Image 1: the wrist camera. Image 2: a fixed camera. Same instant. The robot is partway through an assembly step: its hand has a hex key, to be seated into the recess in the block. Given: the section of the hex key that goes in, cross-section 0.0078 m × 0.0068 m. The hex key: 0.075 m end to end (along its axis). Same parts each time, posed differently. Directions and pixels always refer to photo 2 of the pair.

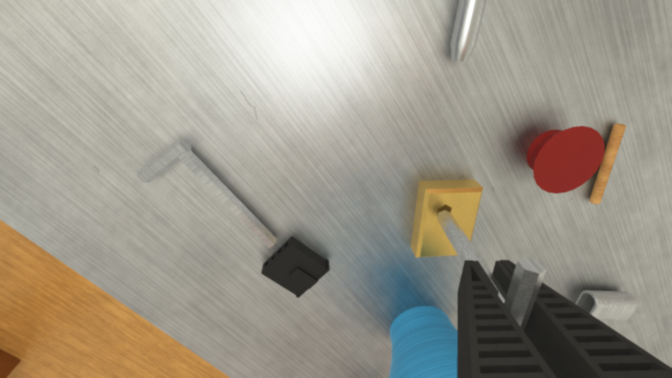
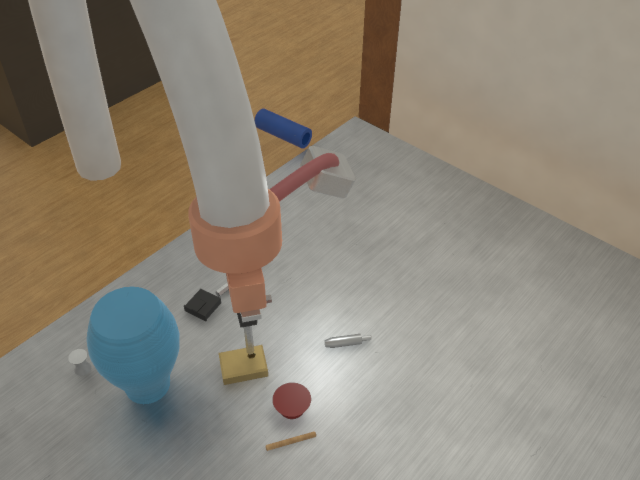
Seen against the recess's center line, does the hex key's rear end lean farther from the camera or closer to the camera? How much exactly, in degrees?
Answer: Farther, 3°

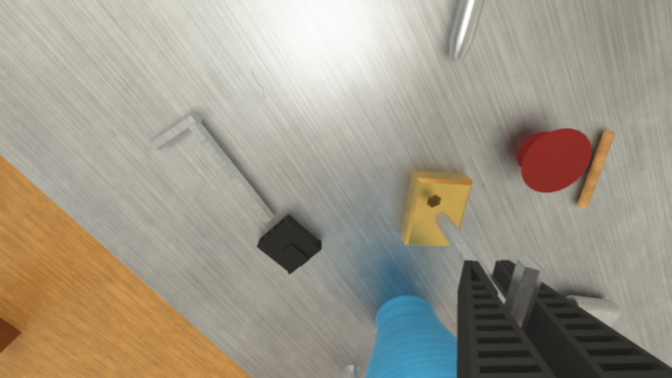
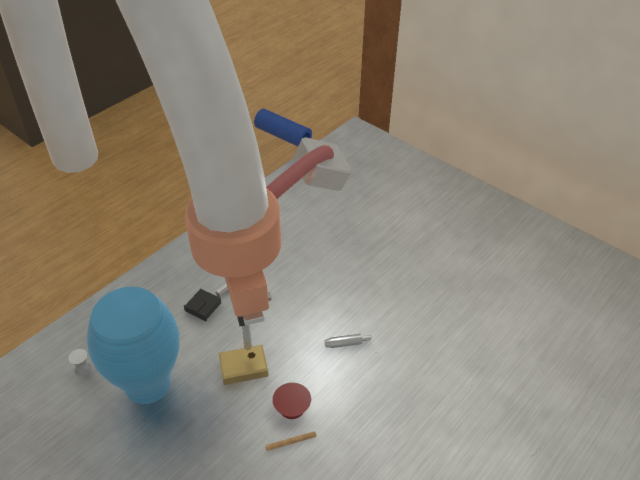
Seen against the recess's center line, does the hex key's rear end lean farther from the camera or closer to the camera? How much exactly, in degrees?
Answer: Closer, 1°

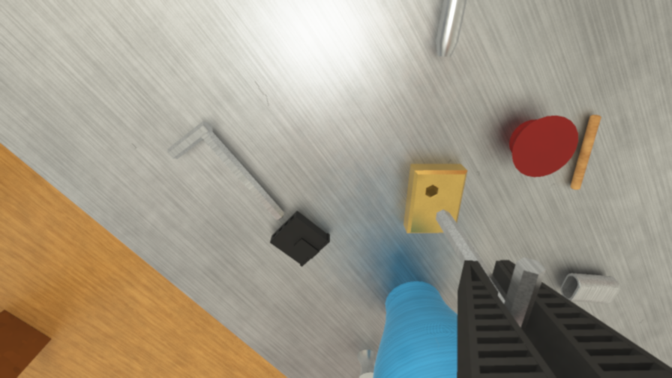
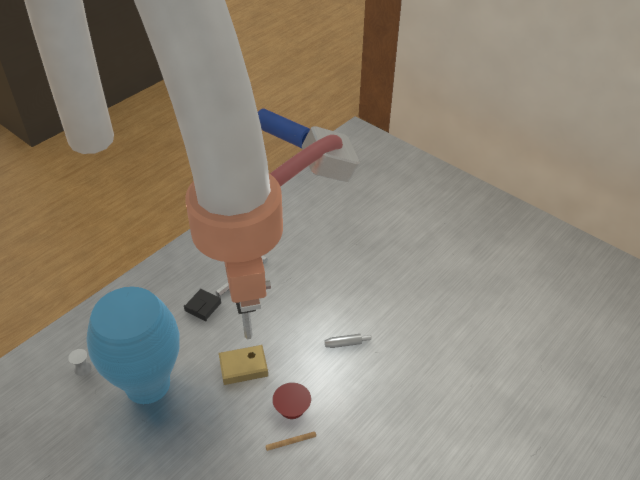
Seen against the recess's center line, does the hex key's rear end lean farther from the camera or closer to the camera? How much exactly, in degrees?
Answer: Closer, 1°
